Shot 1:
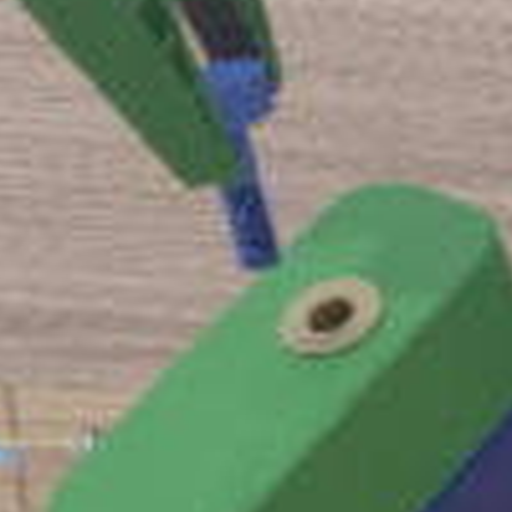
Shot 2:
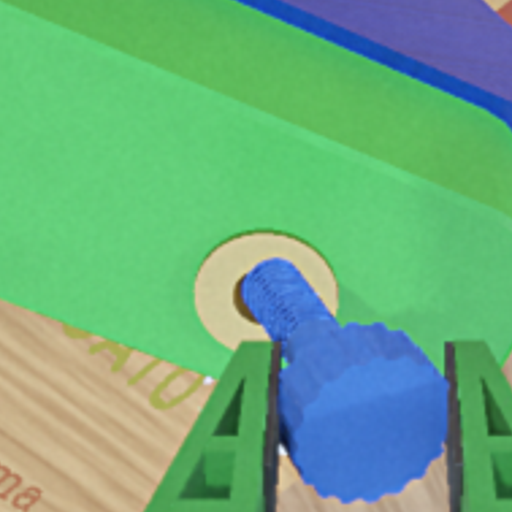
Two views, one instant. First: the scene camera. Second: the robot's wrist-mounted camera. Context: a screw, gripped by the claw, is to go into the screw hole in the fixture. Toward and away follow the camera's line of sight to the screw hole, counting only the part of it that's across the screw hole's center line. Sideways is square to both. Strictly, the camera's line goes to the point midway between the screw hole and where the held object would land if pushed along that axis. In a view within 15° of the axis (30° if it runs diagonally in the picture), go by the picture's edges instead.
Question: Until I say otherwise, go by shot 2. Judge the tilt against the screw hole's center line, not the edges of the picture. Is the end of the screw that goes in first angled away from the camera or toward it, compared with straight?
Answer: away
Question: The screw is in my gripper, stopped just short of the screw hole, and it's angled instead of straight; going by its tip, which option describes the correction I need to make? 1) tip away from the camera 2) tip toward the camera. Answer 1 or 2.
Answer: 2
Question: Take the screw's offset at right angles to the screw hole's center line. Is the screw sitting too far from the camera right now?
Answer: No
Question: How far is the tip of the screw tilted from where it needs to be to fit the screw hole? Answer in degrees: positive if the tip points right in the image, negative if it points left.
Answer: -21°
